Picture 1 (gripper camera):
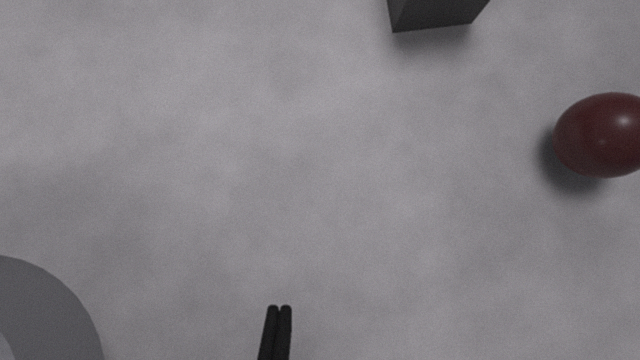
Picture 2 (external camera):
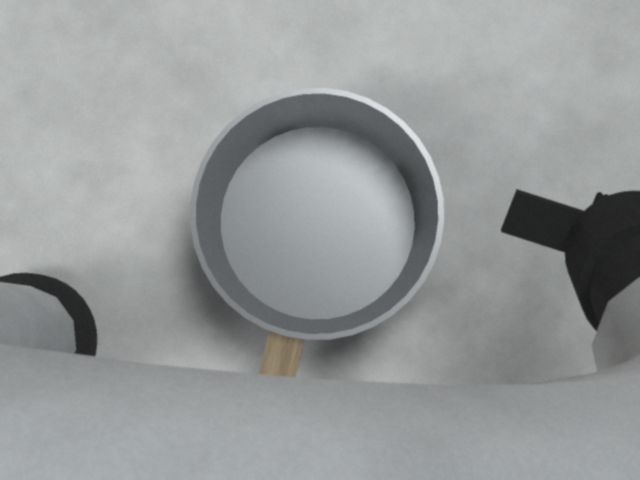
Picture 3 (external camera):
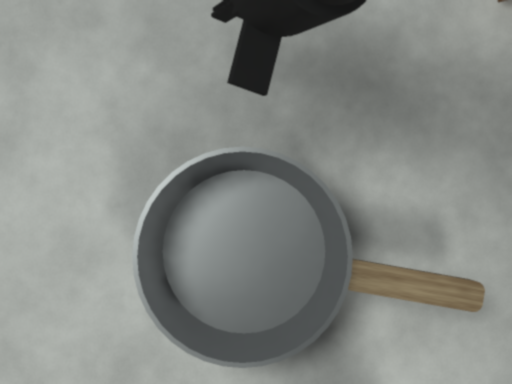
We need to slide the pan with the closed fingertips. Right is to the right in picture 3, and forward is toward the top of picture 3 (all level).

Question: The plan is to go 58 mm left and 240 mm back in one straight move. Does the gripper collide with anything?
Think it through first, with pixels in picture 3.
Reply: Path of the gripper's tip: (219, 15) to (133, 361)
Height above the table: 64 mm to 64 mm
Nothing is in the way.
Answer: No
